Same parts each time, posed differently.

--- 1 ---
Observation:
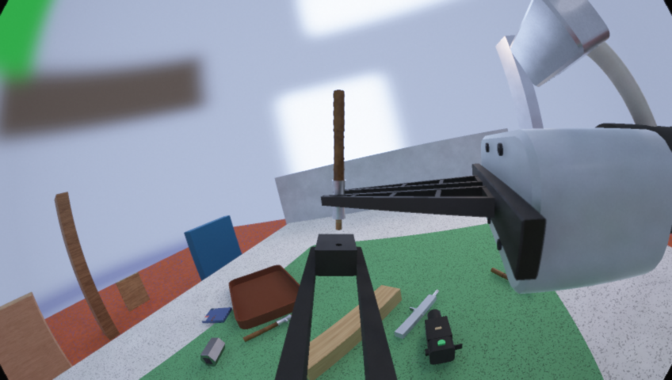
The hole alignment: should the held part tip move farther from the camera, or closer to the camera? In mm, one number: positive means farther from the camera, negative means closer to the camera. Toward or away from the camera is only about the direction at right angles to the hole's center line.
0.0
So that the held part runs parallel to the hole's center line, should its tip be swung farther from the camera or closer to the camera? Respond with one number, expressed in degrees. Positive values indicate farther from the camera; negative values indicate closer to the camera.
0
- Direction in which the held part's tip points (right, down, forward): [0.00, 0.99, 0.13]

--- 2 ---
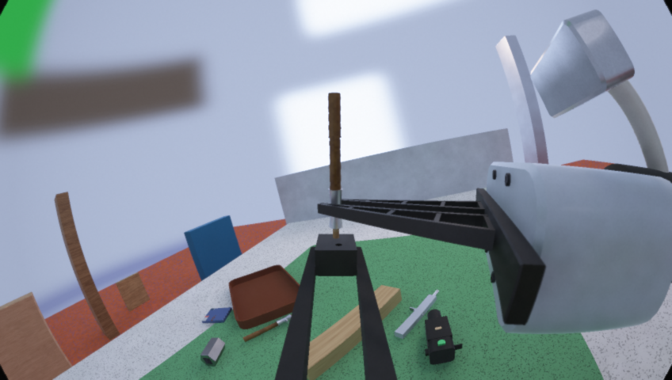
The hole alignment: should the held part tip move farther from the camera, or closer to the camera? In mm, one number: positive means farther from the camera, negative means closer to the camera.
2.5
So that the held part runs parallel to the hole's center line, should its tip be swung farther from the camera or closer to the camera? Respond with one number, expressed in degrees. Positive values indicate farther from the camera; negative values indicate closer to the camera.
-6
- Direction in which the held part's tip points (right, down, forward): [0.01, 0.97, 0.24]

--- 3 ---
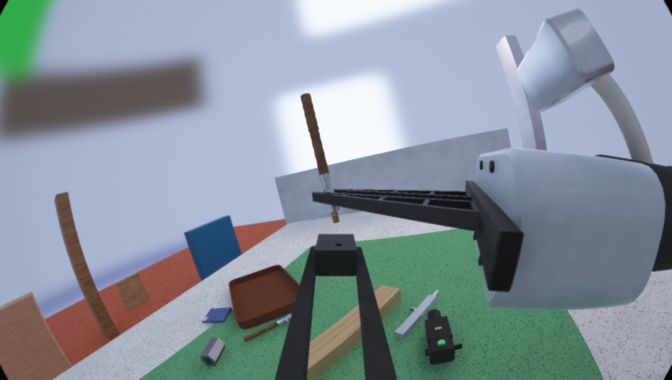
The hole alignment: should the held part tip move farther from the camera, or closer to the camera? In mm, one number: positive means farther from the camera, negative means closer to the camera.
0.2
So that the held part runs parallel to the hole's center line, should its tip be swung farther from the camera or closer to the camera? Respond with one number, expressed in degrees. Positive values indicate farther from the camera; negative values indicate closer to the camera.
9
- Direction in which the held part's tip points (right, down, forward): [0.24, 0.97, -0.02]

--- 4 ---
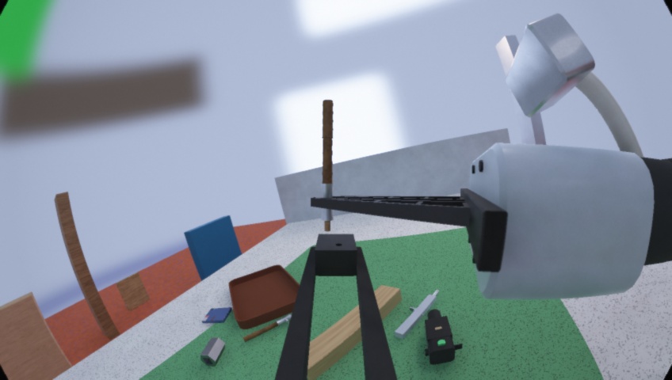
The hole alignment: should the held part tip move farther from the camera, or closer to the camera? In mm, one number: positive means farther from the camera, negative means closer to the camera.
-5.2
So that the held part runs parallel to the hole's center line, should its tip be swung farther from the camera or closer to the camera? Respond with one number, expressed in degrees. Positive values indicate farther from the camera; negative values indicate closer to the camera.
5
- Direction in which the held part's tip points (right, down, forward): [0.00, 1.00, 0.05]

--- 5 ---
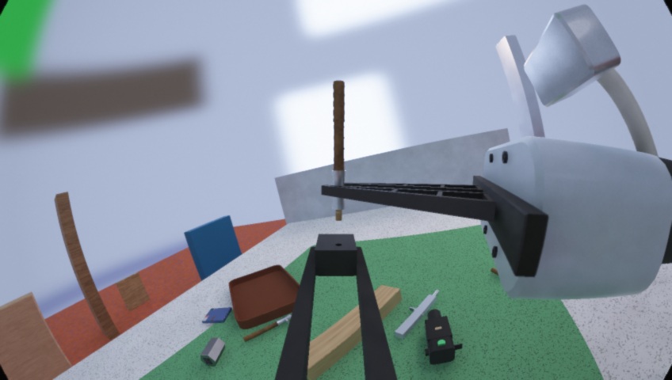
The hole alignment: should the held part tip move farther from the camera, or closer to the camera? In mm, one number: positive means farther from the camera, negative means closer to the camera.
0.0
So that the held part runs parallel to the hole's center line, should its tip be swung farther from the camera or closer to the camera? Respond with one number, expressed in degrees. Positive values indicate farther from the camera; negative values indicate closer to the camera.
0
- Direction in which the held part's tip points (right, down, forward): [0.00, 0.99, 0.13]

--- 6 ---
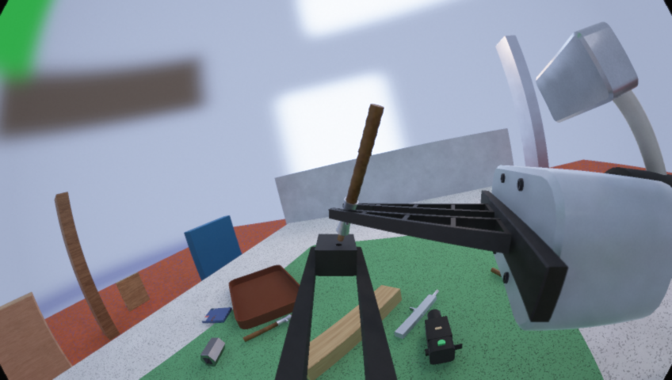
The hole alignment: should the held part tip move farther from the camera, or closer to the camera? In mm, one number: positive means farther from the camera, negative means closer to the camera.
-1.4
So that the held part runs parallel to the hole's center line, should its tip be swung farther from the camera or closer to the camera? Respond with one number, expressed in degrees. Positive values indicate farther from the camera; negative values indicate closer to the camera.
-24
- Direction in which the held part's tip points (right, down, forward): [-0.20, 0.84, 0.51]
